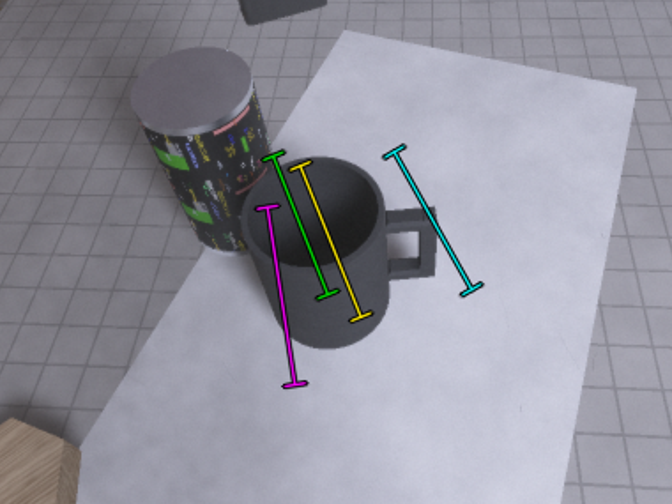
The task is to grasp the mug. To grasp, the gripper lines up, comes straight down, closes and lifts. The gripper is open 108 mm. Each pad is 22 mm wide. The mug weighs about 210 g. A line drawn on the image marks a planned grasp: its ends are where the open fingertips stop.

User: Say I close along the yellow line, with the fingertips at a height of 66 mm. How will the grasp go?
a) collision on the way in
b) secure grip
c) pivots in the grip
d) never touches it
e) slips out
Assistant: b
